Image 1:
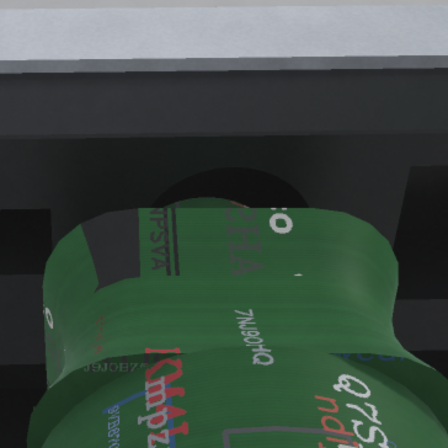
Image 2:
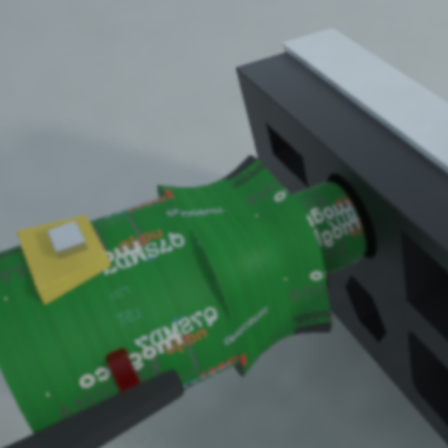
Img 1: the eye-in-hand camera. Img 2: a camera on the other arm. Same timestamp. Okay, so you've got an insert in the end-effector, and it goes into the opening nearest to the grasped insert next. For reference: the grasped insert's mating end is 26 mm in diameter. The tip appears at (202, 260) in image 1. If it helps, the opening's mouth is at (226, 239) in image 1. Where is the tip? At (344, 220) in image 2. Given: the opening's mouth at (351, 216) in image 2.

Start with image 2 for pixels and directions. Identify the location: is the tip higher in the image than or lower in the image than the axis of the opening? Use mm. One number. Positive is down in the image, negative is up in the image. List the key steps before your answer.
Tip at (344, 220), opening at (351, 216)
Gap along the axis ≈ 0.7 mm
Pushed straight in, it lands at (346, 219)
Its miss has a component of 1.0 px down in the image
Scale that way ≈ 3.33 px/mm
Offset = 1.0 / 3.33 = 0.3 mm
Answer: 0.3

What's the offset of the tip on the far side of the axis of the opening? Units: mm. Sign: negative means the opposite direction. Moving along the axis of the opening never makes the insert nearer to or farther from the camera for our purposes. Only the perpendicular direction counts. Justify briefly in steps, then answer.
Image 2: tip at (344, 220), opening at (351, 216)
Image 1: tip at (202, 260), opening at (226, 239)
Let g be the gap along the axis, d the offset away from image 2's camera, and s the offset downward in image 2
s ≈ 0.3 mm
In image 2 it looks 2.4 mm out along the axis: 0.94 g + 0.33 d = 2.4
In image 1 it looks -4.4 mm across the axis (right is positive): -0.88 d + 0.48 s = -4.4
Solving: g = 0.7 mm, d = 5.2 mm
Answer: 5.2
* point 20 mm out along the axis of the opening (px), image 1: (247, 334)
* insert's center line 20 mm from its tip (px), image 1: (217, 353)
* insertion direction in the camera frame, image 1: [-0.03, -0.49, 0.87]
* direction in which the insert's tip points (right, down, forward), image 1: [0.00, -0.45, 0.89]
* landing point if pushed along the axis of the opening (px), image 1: (202, 257)

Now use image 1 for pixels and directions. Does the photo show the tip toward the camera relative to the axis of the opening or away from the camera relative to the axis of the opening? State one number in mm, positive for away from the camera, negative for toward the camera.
2.9

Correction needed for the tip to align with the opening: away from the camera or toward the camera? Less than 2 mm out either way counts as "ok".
toward
